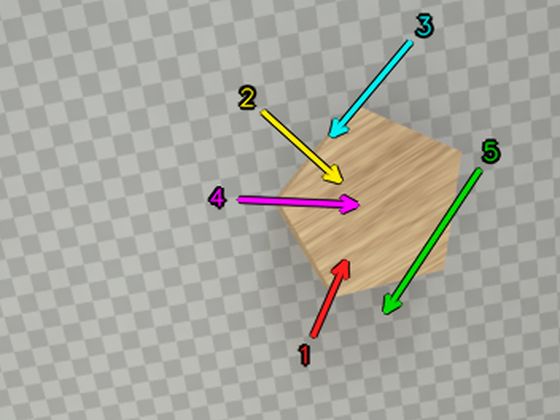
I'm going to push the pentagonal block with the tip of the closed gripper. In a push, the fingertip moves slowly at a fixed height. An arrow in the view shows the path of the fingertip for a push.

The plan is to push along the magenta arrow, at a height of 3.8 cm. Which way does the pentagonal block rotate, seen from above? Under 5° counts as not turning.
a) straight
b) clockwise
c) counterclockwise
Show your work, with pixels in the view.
The push goes from [240, 199] to [355, 204].
In the view, it goes mostly right.
The center of mass is at [364, 206]. Projected to the push's height, it's at [372, 206].
The push's line passes through the center of mass.
Pushing right, through the center of mass, slides it with almost no turn.
Answer: a
